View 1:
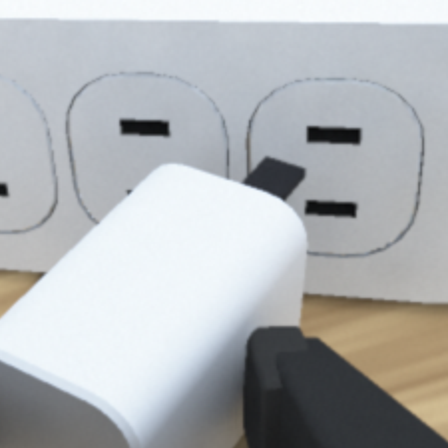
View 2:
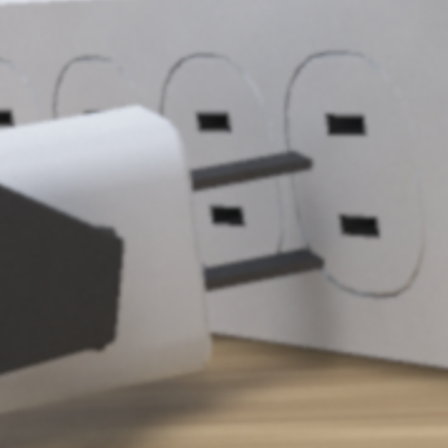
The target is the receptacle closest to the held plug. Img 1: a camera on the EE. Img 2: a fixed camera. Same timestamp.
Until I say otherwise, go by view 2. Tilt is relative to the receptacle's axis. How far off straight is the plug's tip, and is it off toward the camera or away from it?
19°, toward the camera

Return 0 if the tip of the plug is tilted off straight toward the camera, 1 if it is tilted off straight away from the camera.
0

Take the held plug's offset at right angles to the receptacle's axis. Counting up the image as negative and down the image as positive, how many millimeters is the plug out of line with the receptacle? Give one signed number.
+2.6 mm

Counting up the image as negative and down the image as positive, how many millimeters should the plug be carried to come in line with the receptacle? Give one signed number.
-2.6 mm

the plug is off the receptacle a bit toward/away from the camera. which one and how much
away, 7.4 mm

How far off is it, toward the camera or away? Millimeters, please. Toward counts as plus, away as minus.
-7.4 mm

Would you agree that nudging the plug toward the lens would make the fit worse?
No

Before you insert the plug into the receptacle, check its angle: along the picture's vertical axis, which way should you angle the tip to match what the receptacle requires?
Up
